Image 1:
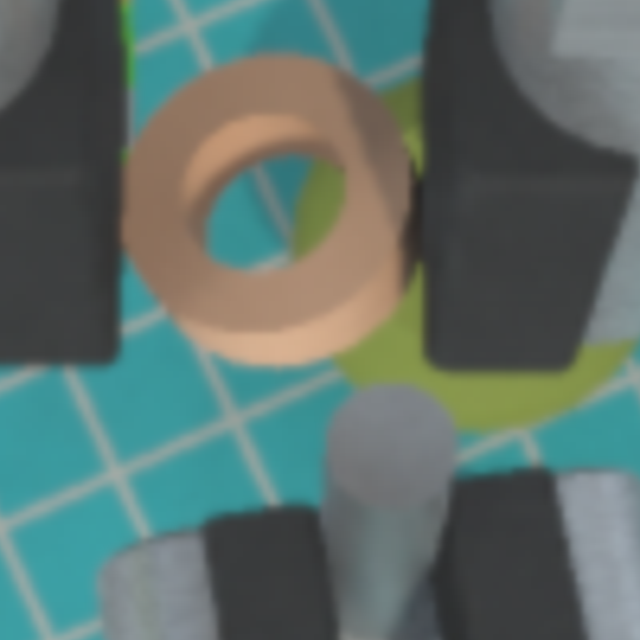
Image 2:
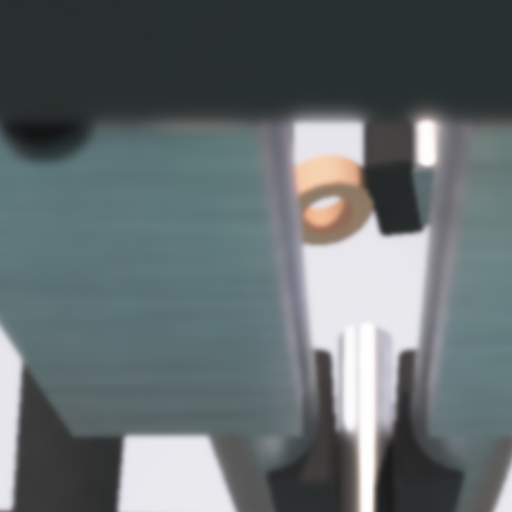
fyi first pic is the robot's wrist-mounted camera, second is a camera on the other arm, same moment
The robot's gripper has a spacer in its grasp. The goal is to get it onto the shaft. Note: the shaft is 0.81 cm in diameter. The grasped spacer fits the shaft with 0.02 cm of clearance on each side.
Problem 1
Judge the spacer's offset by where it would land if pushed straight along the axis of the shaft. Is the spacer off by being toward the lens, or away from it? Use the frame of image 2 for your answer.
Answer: Away from the lens, 5 mm.

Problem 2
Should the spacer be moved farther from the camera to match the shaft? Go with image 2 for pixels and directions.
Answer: No

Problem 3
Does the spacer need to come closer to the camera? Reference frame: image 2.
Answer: Yes.

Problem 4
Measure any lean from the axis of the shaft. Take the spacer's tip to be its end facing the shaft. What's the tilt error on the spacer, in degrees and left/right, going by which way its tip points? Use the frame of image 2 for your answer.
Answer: 13° right

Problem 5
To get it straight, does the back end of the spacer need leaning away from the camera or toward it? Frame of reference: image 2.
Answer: Toward the camera

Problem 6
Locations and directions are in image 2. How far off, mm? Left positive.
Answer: 6 mm

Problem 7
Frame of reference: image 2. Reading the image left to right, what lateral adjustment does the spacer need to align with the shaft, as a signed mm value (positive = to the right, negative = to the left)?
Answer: +6 mm

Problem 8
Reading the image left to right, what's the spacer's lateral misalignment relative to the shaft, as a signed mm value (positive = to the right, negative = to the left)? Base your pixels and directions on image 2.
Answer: -6 mm
